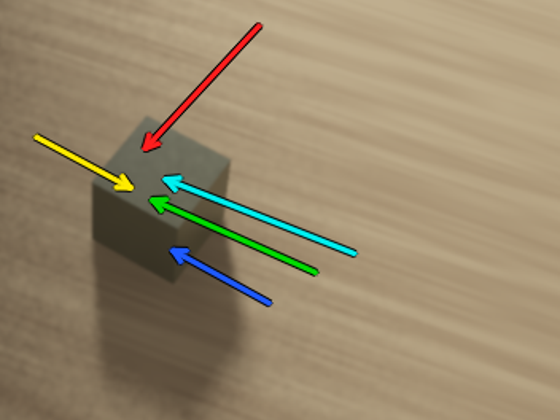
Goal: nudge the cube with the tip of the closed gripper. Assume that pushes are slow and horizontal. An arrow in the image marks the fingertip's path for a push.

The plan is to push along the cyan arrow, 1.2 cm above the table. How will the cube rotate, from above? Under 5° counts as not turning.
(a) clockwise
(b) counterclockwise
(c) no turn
b
